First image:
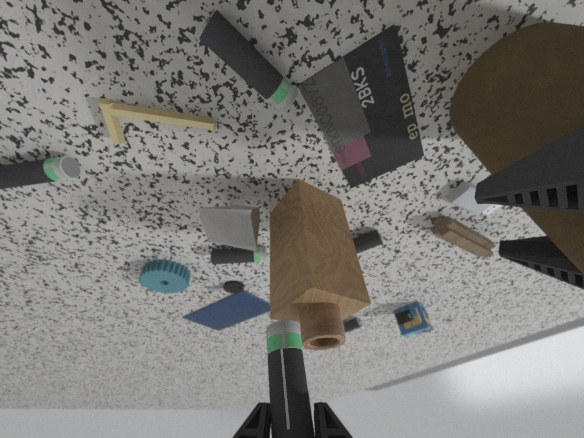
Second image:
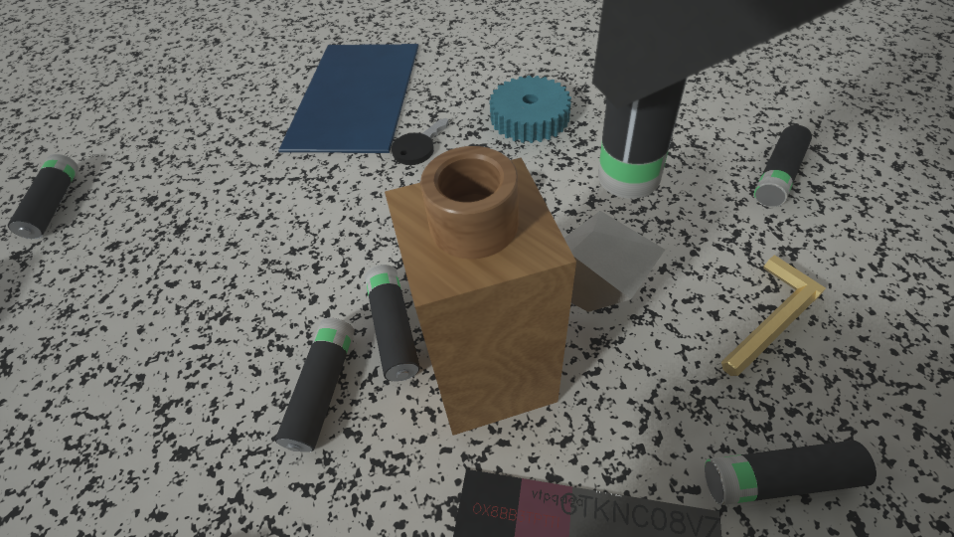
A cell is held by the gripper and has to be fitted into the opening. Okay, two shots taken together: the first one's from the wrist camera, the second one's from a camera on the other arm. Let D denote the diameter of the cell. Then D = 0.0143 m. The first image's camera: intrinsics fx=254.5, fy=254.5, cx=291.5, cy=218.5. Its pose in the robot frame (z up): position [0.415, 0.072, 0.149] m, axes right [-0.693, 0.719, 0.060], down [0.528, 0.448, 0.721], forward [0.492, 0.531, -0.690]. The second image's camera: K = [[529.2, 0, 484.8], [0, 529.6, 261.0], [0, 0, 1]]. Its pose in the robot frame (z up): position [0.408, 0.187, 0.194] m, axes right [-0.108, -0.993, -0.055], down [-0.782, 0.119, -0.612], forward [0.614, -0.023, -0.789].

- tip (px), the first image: (282, 326)
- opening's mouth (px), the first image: (323, 343)
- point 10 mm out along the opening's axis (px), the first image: (326, 364)
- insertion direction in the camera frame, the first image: [-0.06, -0.72, 0.69]
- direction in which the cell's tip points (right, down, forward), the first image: [-0.12, -0.71, 0.69]
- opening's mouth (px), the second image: (468, 177)
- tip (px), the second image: (629, 176)
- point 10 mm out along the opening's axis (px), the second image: (465, 144)
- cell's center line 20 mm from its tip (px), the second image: (641, 107)
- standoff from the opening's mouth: 1.9 mm
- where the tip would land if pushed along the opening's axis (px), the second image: (627, 182)
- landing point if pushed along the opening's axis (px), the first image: (282, 321)
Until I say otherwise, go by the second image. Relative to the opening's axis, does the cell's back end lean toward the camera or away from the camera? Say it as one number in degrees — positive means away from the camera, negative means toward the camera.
-3.1
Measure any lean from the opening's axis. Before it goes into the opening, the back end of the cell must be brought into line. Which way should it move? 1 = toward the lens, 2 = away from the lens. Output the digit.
2
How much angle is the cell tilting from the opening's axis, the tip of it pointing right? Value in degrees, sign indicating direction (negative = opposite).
1.8
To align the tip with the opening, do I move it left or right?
left
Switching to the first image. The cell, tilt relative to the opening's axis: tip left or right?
left
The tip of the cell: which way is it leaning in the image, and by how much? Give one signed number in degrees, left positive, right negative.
3.6°
